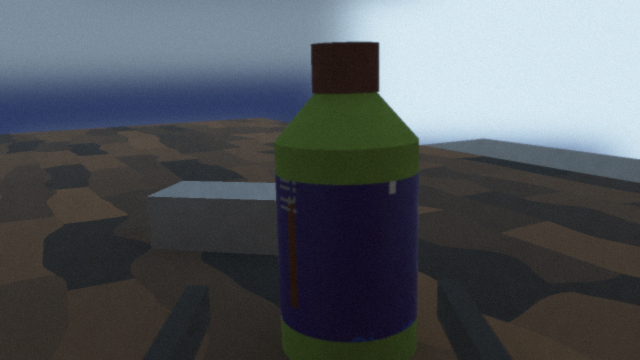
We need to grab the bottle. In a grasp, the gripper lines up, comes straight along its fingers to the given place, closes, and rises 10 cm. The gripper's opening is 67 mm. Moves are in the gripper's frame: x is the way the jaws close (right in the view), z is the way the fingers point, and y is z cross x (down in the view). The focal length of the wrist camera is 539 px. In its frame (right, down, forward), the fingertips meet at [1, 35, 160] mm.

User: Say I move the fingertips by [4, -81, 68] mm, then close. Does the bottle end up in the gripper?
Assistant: No

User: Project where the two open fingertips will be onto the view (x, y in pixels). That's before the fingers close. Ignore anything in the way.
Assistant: [242, 33] and [414, 29]

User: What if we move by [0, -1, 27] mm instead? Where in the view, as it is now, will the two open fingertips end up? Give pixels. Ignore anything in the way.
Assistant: [225, 265] and [419, 260]

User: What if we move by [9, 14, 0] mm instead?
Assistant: [244, 344] and [466, 339]

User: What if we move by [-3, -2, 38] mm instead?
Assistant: [221, 253] and [405, 248]

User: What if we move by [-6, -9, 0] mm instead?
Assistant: [187, 272] and [415, 267]
